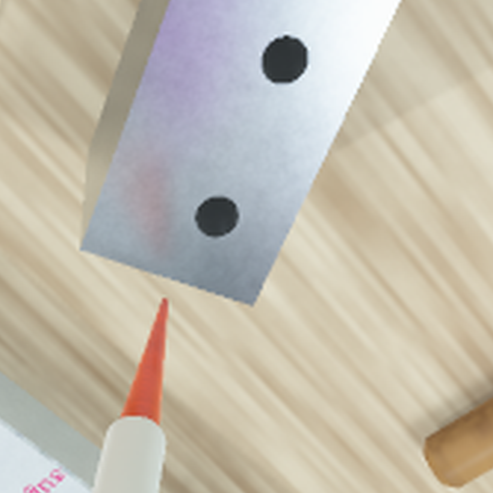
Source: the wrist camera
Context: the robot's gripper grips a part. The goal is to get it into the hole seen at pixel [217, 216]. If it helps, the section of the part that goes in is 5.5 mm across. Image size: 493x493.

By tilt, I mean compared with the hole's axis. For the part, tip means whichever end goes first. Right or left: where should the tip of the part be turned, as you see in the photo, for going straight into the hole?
left
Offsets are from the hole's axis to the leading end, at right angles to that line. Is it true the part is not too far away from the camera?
No
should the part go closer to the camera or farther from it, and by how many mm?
closer to the camera, 8.9 mm
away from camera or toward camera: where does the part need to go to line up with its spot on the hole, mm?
toward camera, 8.9 mm
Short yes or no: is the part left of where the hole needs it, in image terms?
Yes
